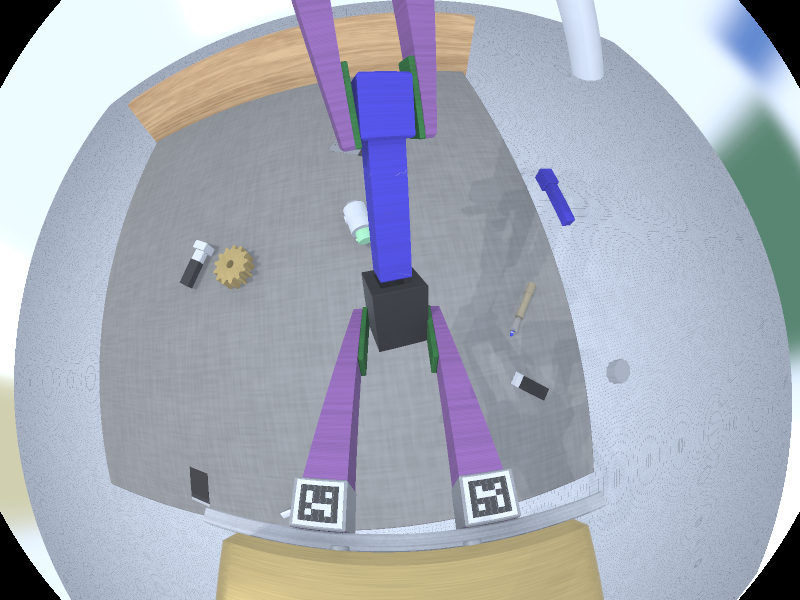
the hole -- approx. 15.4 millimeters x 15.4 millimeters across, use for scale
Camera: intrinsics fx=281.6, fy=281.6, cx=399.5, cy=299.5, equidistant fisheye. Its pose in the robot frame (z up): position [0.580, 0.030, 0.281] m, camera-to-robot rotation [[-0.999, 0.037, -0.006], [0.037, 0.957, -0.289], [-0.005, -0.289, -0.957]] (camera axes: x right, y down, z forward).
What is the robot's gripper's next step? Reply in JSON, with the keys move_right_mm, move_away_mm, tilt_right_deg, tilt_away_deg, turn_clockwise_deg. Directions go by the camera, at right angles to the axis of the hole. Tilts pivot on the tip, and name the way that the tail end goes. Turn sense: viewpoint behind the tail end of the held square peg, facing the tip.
{"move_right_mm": 0.2, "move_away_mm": -0.1, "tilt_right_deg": 0, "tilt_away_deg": 0, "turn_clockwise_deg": 0}

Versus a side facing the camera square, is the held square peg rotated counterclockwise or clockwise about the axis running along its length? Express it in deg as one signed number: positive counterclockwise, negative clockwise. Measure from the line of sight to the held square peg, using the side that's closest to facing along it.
14.1

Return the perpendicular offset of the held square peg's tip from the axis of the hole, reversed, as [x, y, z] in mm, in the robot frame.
[-0.2, 0.1, 0.1]

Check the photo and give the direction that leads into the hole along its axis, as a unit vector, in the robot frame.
[-0.03, 0.66, -0.75]

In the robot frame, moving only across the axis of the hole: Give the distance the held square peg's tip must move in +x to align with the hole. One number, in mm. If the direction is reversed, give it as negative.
-0.2

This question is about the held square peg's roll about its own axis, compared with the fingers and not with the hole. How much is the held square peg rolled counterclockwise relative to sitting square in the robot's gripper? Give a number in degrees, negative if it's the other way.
0.2
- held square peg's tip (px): (392, 274)
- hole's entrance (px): (392, 278)
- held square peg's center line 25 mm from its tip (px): (388, 222)
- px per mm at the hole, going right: 2.2
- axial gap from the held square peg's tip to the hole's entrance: 1.9 mm
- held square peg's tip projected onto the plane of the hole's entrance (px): (392, 277)
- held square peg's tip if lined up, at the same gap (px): (392, 274)
